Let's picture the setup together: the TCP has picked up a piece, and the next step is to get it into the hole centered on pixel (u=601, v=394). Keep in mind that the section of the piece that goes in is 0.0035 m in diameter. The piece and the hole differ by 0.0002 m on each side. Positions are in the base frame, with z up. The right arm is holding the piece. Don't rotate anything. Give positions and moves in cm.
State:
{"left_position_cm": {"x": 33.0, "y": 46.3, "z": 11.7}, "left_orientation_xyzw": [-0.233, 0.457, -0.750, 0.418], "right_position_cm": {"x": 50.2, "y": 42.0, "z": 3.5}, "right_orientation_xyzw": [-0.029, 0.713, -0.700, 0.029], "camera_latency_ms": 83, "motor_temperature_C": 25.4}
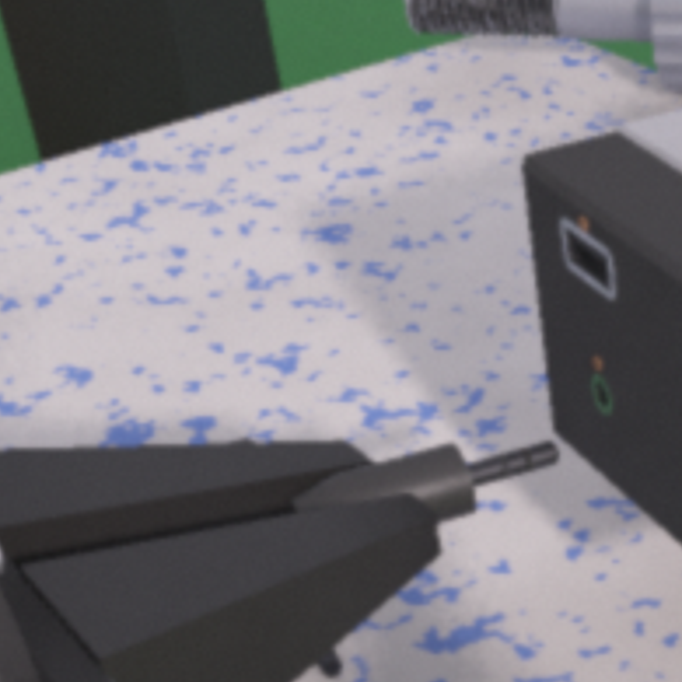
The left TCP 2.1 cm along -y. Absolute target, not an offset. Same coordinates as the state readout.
{"x": 33.0, "y": 44.2, "z": 11.7}
